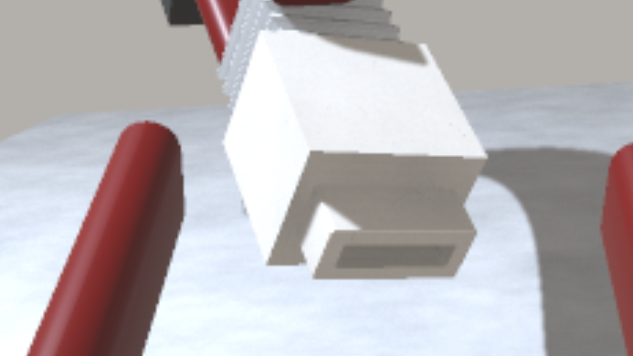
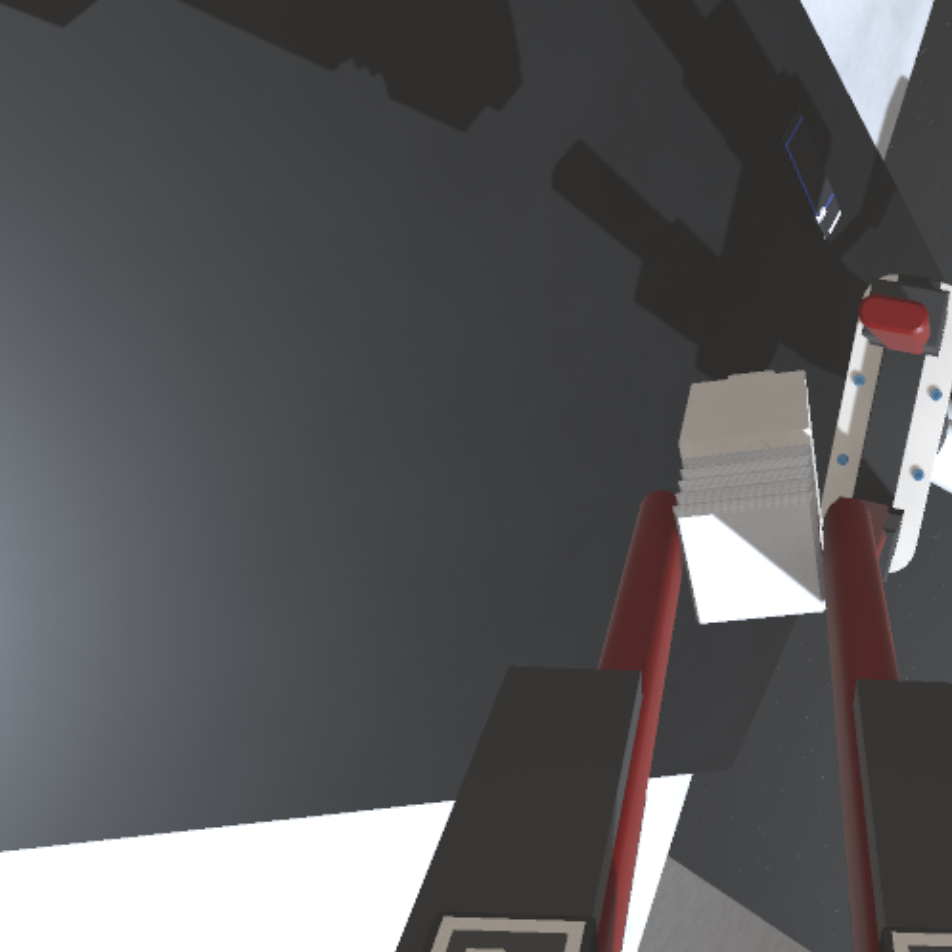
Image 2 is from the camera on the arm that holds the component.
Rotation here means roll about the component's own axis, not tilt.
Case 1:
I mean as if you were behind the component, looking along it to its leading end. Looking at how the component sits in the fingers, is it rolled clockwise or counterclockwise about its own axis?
Counterclockwise

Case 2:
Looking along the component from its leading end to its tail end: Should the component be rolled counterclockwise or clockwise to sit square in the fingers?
Counterclockwise

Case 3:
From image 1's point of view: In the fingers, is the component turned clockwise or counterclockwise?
Clockwise
